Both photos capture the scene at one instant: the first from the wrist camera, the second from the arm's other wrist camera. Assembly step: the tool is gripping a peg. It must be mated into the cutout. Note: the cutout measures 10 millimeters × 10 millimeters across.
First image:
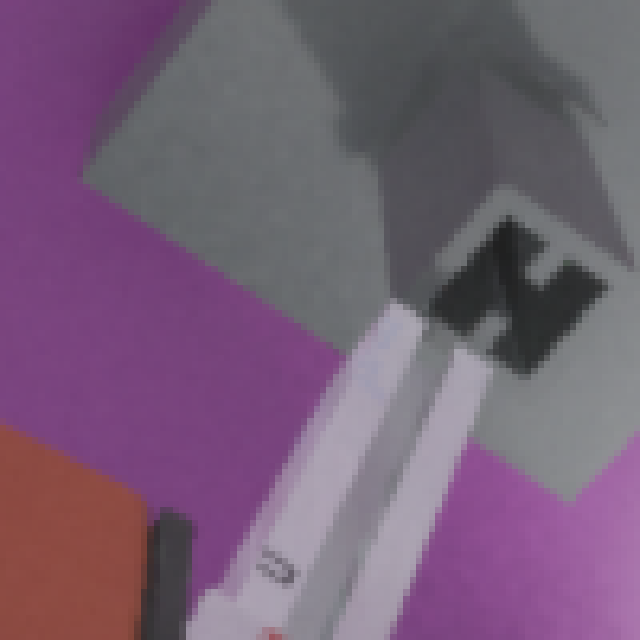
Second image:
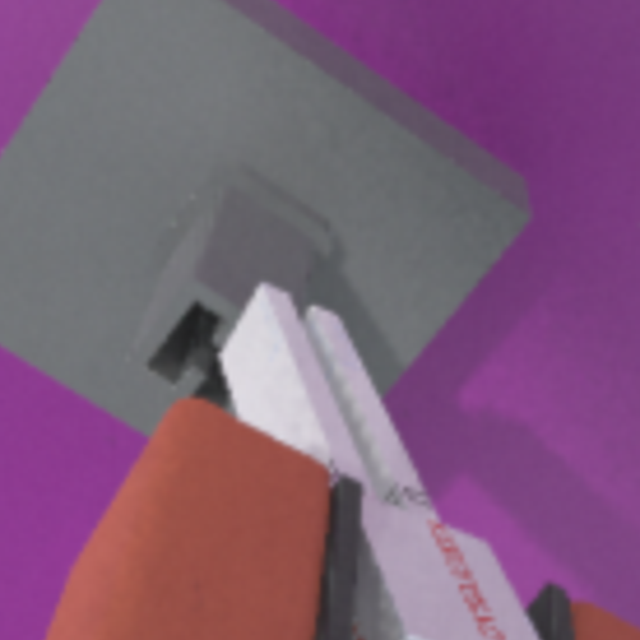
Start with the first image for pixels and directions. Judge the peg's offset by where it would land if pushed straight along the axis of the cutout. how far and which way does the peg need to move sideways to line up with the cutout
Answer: 9 mm right

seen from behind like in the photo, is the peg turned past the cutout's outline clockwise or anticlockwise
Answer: anticlockwise

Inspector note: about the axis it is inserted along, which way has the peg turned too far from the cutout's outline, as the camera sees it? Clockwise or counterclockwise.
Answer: counterclockwise

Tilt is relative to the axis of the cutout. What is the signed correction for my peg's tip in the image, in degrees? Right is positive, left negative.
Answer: -15°

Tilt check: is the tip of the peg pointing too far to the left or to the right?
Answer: right

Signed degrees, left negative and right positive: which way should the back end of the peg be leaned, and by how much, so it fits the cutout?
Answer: +15°

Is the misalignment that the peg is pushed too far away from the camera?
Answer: Yes

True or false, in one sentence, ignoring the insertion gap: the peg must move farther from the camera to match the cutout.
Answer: False, it must not move farther from the camera.

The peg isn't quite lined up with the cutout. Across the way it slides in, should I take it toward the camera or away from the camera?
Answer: toward
